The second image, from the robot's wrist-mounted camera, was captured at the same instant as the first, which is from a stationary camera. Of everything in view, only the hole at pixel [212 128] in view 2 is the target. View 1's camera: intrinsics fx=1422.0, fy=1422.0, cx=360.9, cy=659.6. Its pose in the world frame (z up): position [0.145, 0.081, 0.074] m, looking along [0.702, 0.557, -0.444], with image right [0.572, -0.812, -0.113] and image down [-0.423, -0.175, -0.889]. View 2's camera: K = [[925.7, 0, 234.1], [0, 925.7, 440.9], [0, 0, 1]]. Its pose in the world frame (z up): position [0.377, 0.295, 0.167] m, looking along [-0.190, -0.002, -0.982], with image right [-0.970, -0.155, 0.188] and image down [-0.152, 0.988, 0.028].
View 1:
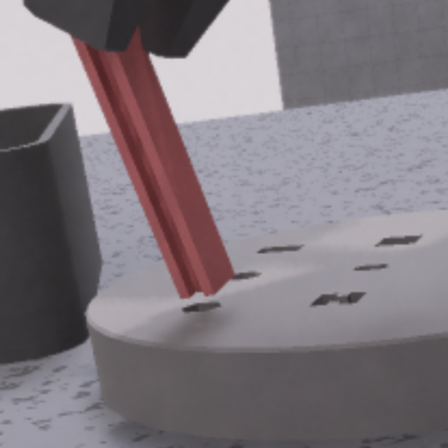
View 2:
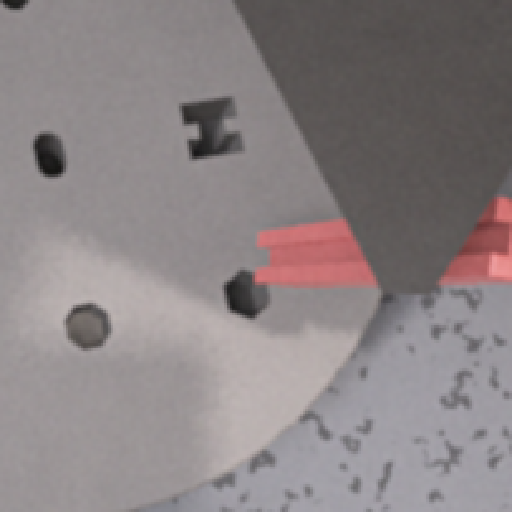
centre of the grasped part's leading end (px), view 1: (208, 287)
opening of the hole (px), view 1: (338, 298)
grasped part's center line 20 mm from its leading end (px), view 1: (167, 186)
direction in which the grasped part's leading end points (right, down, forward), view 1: [0.31, 0.77, 0.56]
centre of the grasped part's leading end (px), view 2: (278, 260)
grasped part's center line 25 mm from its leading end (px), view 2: (360, 253)
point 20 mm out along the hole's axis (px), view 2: (235, 85)
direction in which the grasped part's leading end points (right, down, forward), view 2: [-0.40, -0.14, 0.90]
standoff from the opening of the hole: 5 mm
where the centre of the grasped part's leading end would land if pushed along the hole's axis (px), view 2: (271, 264)
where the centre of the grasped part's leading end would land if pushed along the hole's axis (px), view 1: (212, 312)
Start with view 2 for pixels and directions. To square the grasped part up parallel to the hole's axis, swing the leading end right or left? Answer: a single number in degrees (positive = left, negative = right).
-13
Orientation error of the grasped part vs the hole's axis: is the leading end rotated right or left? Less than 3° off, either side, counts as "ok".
left
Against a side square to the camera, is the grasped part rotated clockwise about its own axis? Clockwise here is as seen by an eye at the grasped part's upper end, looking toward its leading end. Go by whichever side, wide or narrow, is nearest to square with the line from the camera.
yes
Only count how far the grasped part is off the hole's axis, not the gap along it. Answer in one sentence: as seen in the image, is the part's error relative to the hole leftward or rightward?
Its error is rightward.
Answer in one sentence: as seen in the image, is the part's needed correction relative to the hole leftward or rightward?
Its needed correction is leftward.
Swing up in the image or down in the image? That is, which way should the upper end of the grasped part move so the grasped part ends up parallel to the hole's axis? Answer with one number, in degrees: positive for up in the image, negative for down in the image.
7
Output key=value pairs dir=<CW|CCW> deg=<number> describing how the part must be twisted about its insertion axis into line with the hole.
dir=CCW deg=15
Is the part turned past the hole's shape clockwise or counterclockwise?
clockwise
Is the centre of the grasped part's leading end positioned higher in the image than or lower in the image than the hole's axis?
lower
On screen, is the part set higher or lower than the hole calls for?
lower
